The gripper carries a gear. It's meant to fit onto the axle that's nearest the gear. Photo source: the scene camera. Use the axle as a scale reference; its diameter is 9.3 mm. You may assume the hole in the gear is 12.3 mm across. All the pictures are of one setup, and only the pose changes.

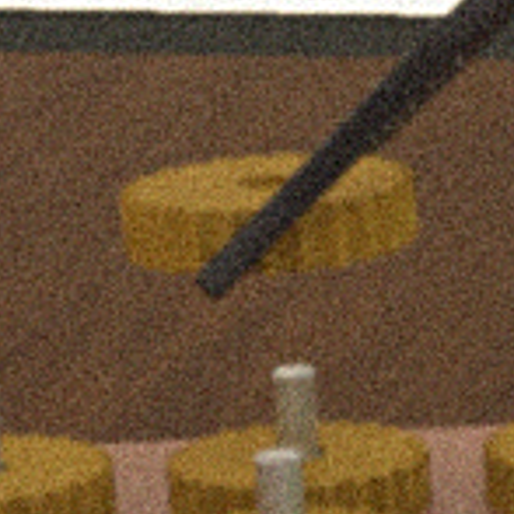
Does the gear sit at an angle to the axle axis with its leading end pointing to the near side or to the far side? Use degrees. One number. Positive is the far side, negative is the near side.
1
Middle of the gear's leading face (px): (272,243)
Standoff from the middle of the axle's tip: 41.3 mm

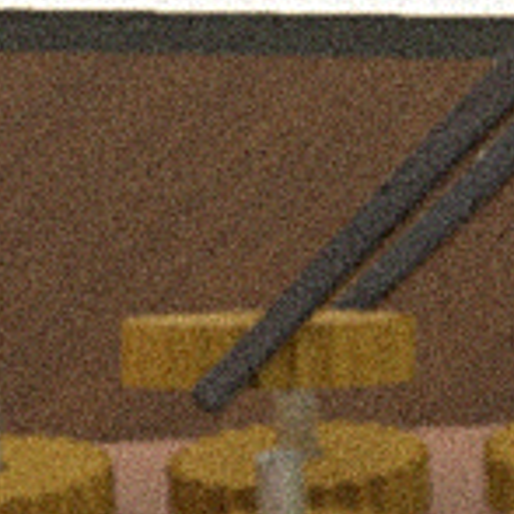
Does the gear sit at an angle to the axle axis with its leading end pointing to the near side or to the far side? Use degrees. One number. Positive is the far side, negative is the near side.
-10
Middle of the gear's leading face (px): (269,380)
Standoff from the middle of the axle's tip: 14.3 mm

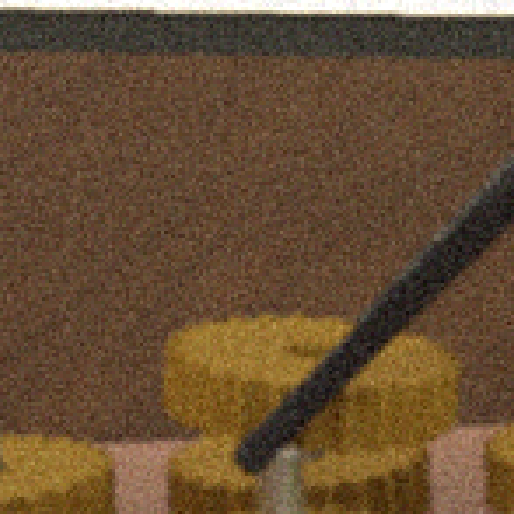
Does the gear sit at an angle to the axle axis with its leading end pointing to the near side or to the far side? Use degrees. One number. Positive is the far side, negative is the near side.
1
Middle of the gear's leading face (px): (309,412)
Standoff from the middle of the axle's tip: 8.5 mm

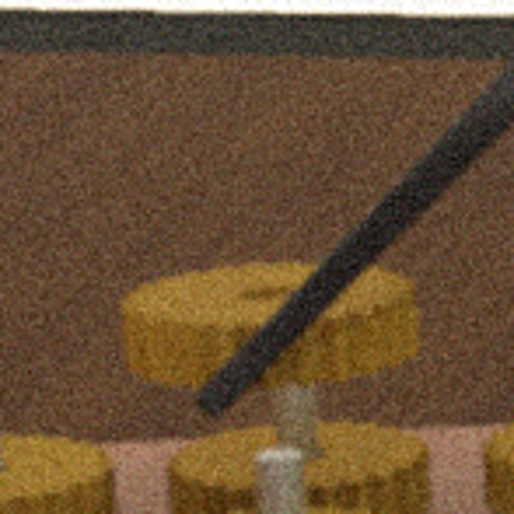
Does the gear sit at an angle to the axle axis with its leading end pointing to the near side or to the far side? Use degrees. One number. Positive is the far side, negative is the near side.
0
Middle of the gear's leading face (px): (272,354)
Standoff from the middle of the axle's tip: 20.2 mm

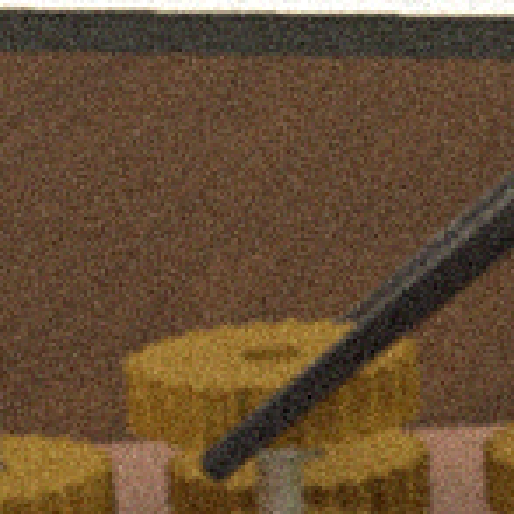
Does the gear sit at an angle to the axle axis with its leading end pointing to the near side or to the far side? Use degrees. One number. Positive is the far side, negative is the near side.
0
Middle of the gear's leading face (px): (274,414)
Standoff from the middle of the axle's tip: 7.9 mm

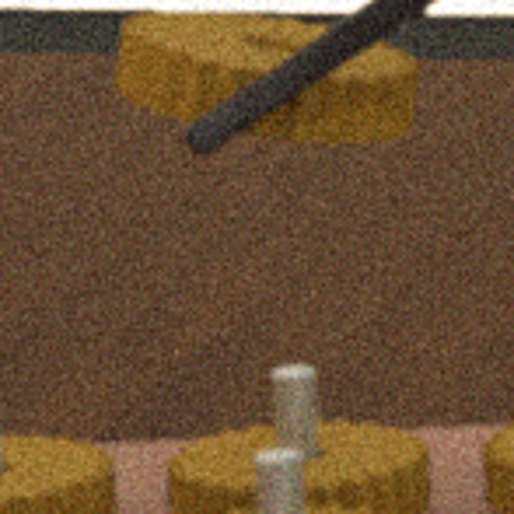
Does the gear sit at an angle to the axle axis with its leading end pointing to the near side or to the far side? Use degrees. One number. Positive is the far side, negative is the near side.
3
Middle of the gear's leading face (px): (263,105)
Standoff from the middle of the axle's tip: 69.5 mm
